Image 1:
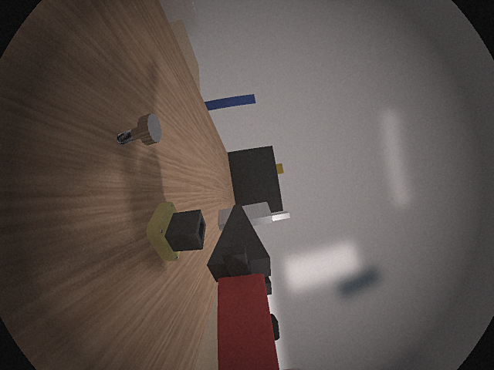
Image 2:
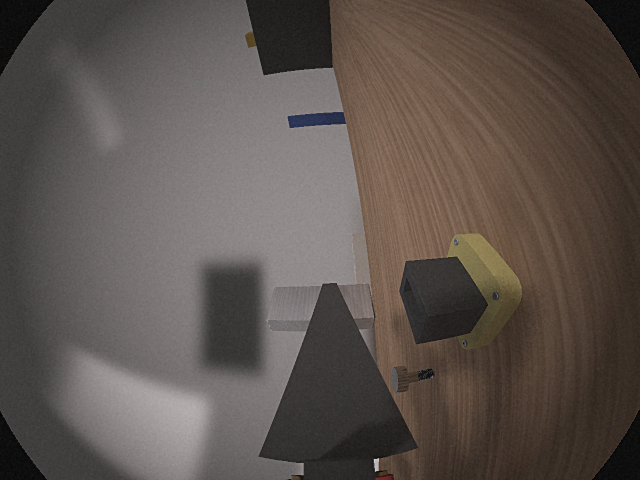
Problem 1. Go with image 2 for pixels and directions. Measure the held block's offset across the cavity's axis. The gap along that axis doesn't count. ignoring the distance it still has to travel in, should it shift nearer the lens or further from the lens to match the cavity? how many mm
nearer the lens, 6 mm

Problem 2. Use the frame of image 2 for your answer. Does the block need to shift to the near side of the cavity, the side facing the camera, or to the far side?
near
